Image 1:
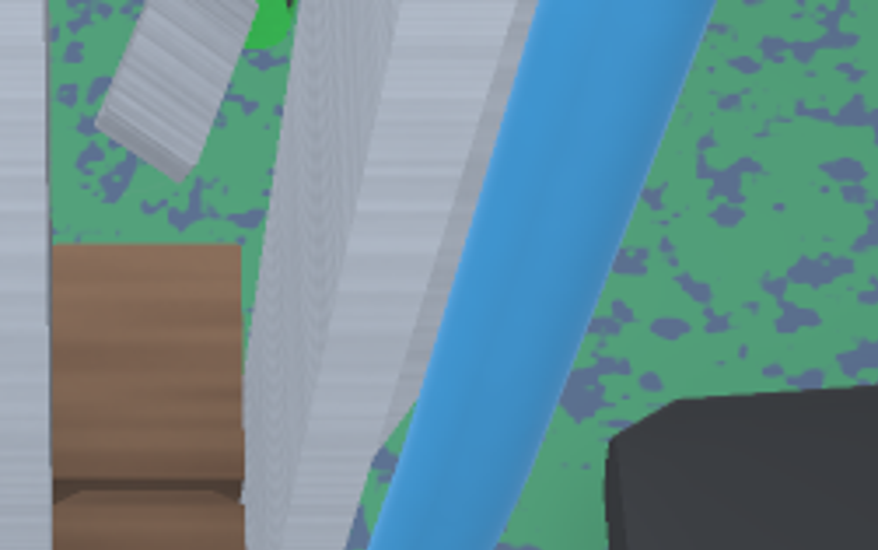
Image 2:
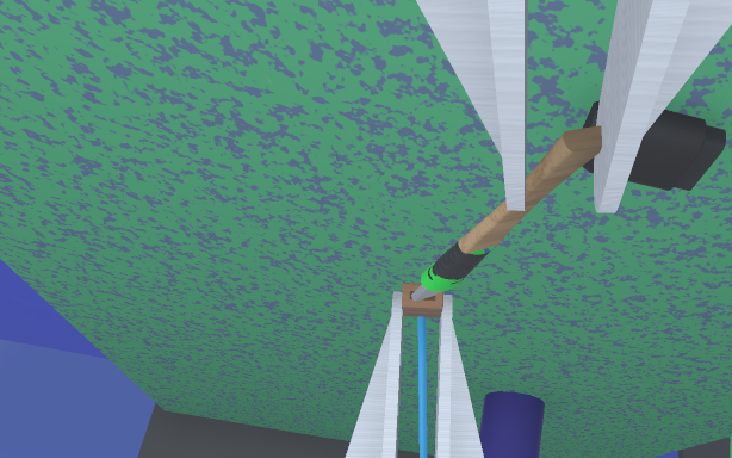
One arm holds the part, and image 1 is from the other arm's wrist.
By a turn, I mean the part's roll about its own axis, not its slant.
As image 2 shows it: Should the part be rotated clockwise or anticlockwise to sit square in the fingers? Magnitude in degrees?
clockwise, 27.9 degrees
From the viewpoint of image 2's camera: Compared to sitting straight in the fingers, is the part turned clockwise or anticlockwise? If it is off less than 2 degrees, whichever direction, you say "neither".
anticlockwise
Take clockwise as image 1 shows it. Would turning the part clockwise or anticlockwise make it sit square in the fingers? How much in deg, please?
anticlockwise, 27.9 degrees
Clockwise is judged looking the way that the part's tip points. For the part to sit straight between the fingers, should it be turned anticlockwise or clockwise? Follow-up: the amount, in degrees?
clockwise, 27.9 degrees
